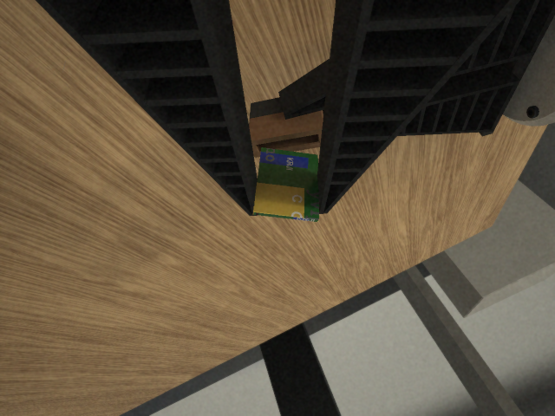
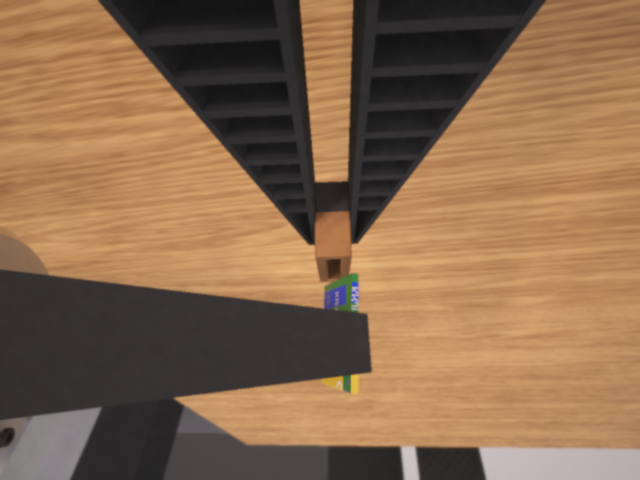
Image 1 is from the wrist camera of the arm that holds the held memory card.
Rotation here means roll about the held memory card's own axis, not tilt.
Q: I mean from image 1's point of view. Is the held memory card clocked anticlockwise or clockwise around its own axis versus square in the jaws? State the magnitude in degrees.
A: 9.5 degrees clockwise
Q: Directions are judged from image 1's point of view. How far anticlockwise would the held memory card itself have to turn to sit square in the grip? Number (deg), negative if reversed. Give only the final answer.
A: 9.5
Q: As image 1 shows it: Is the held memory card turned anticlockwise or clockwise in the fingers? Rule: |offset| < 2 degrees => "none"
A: Clockwise
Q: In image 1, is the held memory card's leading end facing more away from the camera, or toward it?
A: Away
